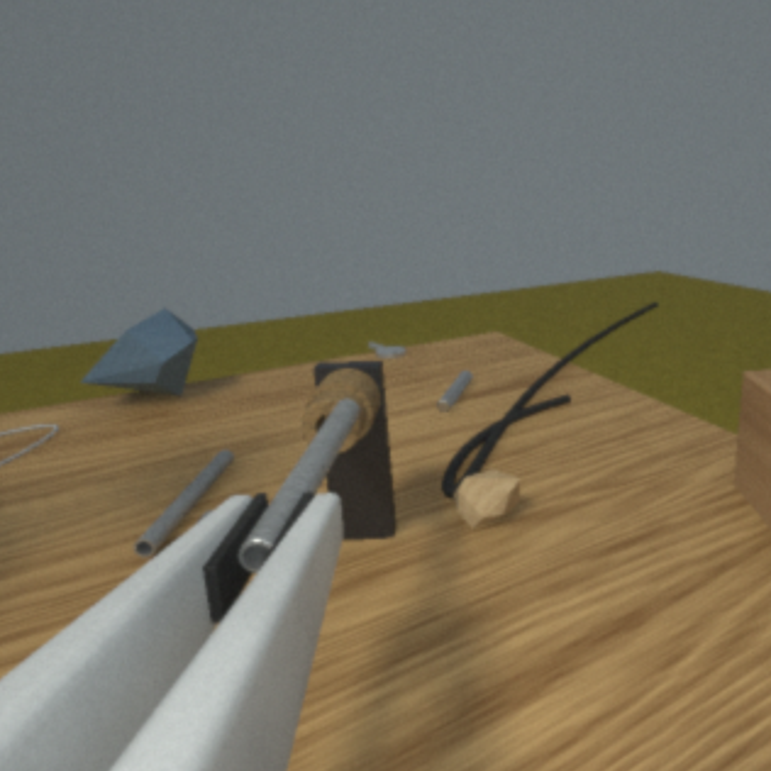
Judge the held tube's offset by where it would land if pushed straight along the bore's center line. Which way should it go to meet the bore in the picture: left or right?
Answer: Left
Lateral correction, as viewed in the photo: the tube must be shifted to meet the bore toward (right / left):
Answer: Left
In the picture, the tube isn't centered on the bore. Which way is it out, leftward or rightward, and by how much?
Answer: Rightward, 6.9 mm
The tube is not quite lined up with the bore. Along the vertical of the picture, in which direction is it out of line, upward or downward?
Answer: Upward
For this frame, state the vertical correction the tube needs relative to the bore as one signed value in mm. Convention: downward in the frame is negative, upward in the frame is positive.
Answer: -7.2 mm
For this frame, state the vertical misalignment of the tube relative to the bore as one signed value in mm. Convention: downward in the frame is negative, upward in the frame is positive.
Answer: +7.2 mm
